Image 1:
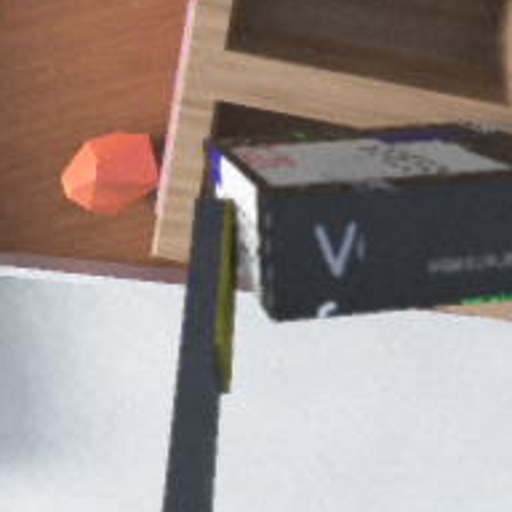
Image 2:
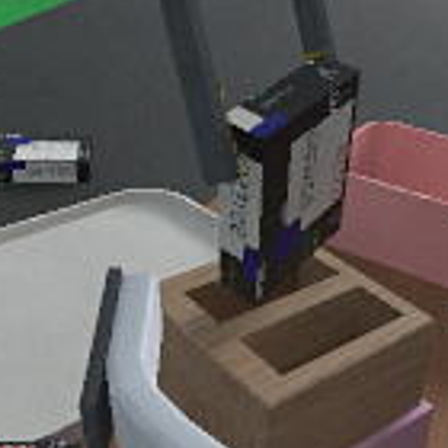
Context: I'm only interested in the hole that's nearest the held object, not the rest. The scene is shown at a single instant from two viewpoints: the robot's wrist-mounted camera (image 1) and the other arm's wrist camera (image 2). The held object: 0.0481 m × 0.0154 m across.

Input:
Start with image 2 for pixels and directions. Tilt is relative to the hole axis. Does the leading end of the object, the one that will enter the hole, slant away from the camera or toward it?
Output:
away

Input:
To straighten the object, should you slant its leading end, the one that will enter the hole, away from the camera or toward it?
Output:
toward

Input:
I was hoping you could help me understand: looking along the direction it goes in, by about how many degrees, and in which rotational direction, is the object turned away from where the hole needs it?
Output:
13° counterclockwise

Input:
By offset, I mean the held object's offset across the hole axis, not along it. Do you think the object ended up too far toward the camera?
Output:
Yes

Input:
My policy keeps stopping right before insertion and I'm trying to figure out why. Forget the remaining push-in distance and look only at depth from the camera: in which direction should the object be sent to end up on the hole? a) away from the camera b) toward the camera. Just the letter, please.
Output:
a

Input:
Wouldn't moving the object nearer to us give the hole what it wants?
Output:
No

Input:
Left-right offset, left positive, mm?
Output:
-5.5 mm

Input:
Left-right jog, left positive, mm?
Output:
5.5 mm

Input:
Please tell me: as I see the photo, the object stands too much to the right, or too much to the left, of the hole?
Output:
Too much to the right
